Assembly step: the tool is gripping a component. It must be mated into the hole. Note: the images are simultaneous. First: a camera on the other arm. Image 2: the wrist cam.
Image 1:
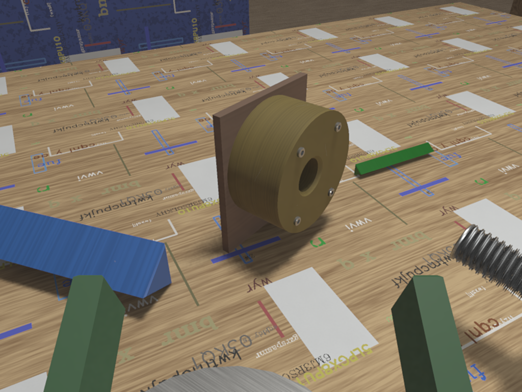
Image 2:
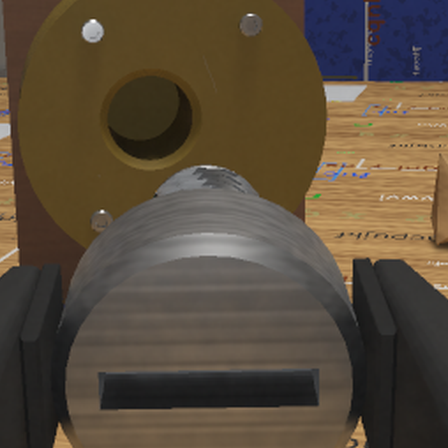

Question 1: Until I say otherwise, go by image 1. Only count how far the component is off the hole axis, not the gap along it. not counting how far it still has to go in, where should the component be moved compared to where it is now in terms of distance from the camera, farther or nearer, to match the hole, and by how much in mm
nearer, 2.1 mm
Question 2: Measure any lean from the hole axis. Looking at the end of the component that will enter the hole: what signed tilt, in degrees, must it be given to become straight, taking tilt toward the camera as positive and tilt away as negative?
3°
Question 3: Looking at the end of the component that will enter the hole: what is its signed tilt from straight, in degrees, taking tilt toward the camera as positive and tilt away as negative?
-3°
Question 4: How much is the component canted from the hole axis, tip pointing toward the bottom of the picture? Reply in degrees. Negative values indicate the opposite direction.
-9
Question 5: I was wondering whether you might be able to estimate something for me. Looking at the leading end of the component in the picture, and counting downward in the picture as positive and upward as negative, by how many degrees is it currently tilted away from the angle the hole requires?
-9°
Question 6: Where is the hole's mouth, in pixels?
x=310, y=176
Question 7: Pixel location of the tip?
x=461, y=240
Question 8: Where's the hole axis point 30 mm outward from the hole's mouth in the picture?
x=358, y=195
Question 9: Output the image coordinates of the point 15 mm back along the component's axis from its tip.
x=492, y=258
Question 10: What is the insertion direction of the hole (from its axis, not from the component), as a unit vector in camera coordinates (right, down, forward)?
[-0.78, -0.36, 0.52]
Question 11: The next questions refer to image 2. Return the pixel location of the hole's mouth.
x=151, y=119
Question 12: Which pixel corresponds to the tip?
x=205, y=218
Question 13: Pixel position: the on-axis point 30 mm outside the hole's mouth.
x=165, y=142
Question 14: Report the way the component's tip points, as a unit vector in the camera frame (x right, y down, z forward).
[0.01, -0.31, 0.95]
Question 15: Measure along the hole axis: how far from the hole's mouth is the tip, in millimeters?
84.3 mm
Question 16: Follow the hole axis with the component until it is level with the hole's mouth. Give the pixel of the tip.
x=153, y=131
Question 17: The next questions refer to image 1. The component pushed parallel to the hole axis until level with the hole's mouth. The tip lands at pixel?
x=311, y=180
